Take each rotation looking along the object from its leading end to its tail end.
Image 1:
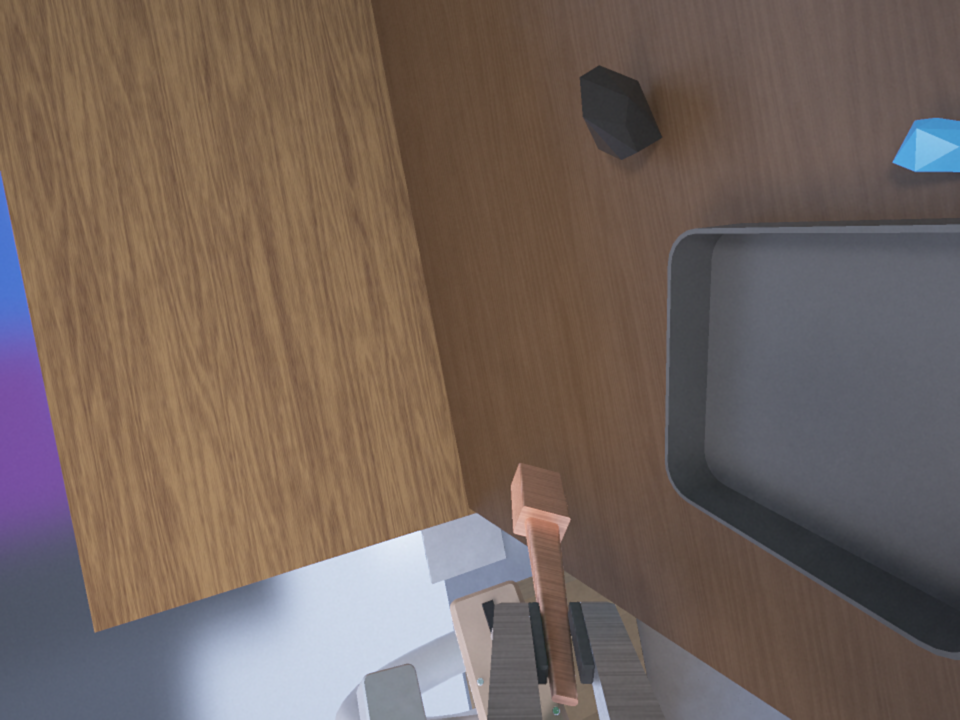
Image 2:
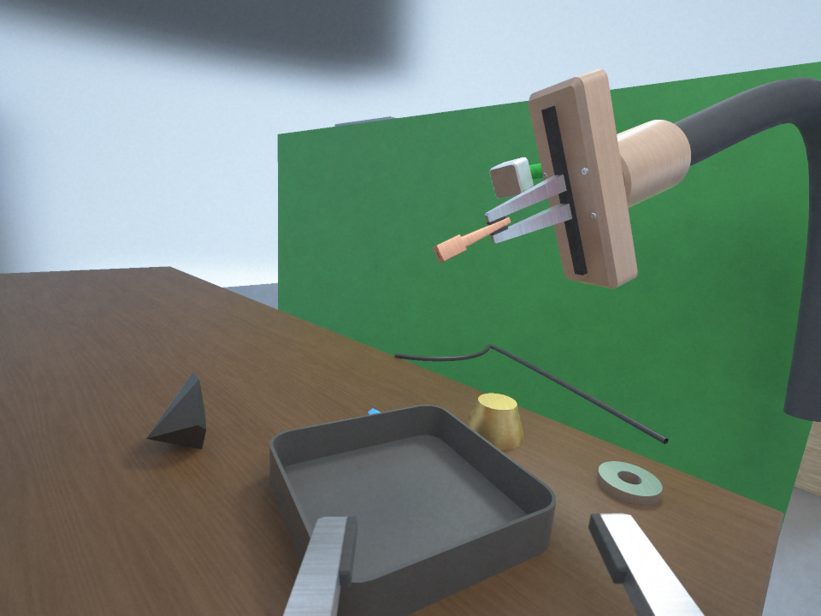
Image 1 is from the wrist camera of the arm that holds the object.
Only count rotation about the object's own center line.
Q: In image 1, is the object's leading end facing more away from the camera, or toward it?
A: Away

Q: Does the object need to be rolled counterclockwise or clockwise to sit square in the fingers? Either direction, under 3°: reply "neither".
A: Clockwise

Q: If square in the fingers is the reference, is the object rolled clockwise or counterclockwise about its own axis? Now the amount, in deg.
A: 16° counterclockwise
